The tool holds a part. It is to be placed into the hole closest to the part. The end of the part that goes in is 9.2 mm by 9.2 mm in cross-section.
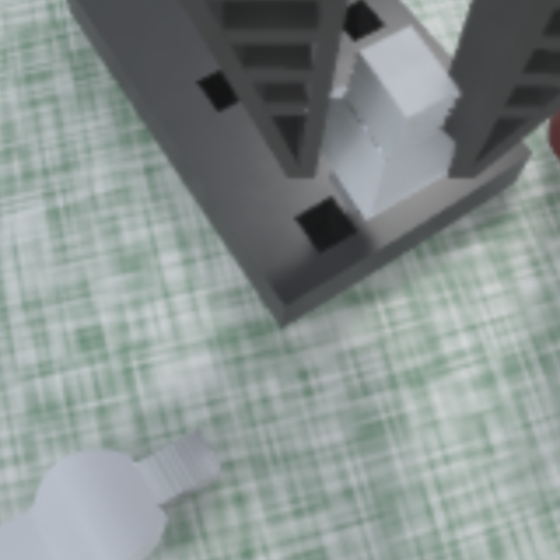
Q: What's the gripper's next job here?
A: Swing the part's rear end 3° to the left and 6° away from the viewer, pivoting on its tip. Shift the part 4.9 mm to the left and 5.3 mm toward the viewer. Then push it straight in.

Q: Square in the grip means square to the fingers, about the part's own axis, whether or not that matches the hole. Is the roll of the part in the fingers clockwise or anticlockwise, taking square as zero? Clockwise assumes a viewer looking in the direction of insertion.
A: anticlockwise
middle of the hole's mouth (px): [325, 224]
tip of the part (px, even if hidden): [359, 187]
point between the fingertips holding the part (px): [379, 139]
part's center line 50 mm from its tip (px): [409, 71]
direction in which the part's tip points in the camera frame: [-0.02, 0.34, 0.94]
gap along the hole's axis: 9.4 mm
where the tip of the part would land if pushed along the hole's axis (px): [353, 207]
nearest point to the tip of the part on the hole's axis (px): [330, 204]
